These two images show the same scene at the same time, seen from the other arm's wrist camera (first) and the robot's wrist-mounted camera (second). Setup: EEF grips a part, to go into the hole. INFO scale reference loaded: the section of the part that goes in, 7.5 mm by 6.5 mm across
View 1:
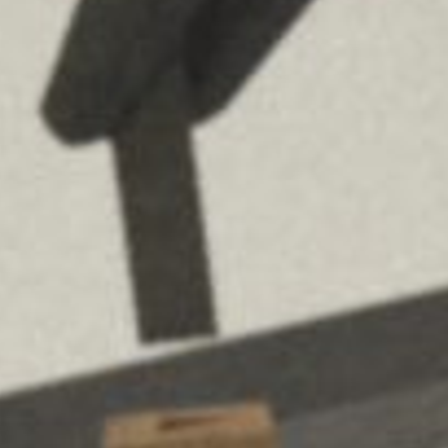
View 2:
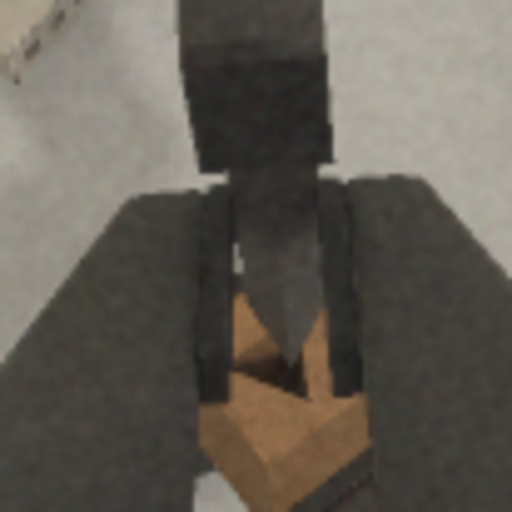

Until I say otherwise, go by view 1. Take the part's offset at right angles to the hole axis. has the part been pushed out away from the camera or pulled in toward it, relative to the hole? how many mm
pushed out away from the camera, 2 mm
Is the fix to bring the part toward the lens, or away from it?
Toward the lens, 2 mm.
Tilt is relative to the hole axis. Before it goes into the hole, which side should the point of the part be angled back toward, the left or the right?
It should be angled back toward the left.
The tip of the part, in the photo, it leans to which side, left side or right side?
right
